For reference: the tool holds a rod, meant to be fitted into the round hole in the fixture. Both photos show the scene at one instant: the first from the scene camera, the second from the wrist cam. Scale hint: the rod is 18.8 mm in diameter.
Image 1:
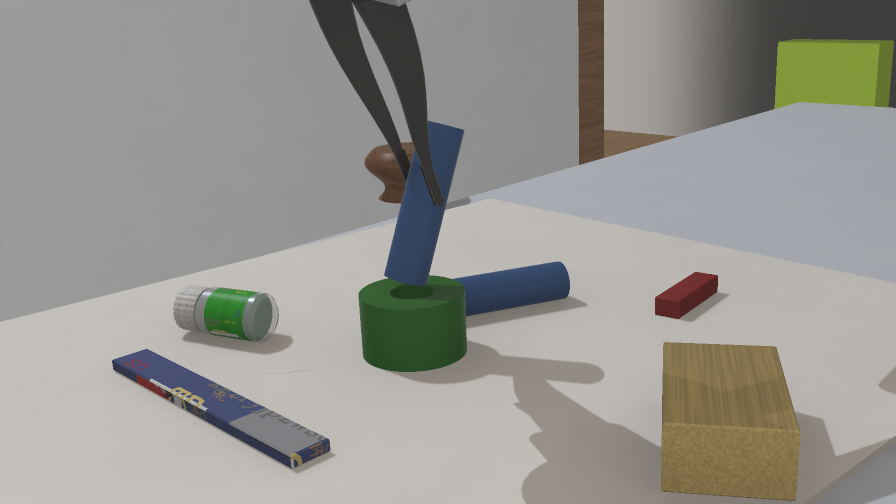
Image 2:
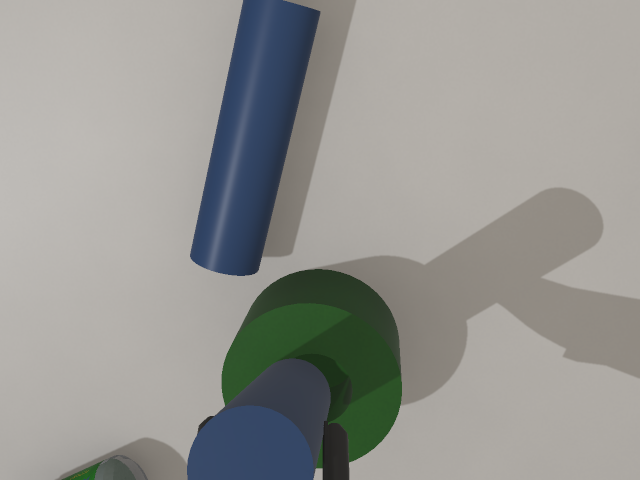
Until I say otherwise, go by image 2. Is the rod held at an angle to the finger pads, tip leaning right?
Yes
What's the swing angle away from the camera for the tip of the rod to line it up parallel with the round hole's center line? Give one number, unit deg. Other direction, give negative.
-19.0
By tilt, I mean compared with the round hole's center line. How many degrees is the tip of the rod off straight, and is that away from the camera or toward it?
19.0°, away from the camera
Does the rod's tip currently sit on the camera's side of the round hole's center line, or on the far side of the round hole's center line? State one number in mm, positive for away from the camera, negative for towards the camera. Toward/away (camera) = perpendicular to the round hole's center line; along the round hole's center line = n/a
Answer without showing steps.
+1.1
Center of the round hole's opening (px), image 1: [412, 291]
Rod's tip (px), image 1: [405, 279]
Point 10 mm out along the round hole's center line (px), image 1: [410, 269]
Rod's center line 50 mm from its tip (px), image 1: [432, 166]
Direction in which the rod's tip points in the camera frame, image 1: [-0.24, 0.96, 0.11]
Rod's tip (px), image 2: [292, 397]
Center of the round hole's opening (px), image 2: [313, 389]
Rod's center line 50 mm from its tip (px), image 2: [266, 442]
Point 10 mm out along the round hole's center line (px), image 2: [309, 409]
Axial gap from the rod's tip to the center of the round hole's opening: 4.2 mm
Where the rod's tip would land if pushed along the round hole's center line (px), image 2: [294, 389]
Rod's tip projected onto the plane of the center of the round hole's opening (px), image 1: [405, 289]
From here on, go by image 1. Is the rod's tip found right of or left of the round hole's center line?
Left
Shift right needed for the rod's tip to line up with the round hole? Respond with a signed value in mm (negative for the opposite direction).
+2.7
